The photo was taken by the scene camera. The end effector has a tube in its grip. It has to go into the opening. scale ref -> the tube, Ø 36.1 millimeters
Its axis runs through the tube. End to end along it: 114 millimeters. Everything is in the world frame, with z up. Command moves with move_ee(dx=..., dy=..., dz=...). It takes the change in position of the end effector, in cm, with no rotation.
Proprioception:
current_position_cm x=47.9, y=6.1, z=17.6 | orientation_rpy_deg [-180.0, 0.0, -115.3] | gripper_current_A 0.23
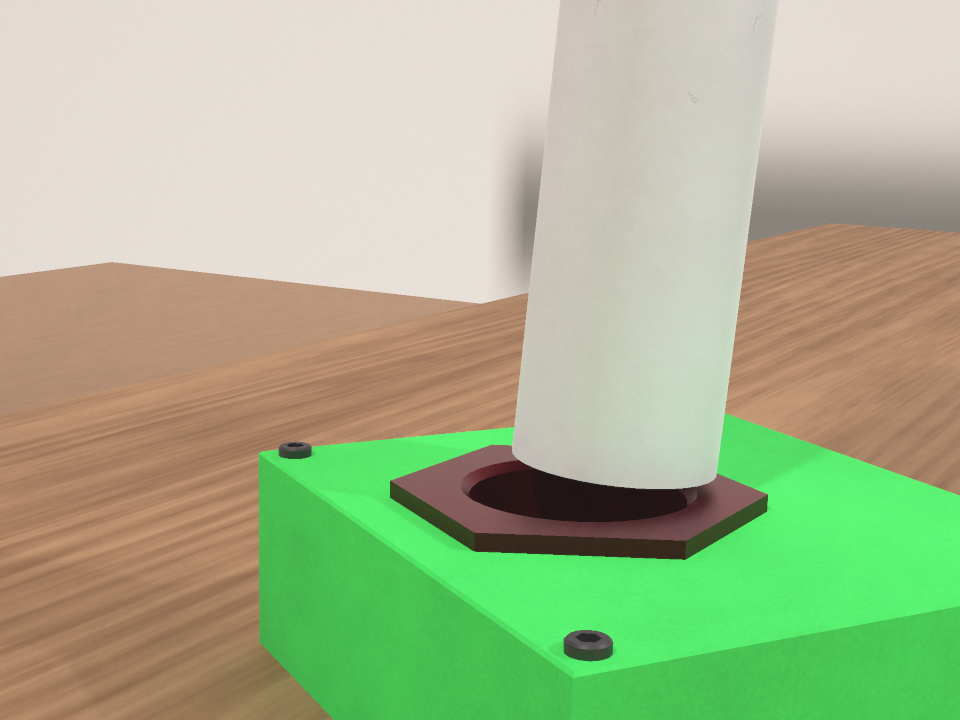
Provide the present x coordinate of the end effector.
47.9

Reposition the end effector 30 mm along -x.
move_ee(dx=-3.0, dy=0.0, dz=0.0)

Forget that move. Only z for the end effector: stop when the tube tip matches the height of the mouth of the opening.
move_ee(dx=0.0, dy=0.0, dz=-0.3)
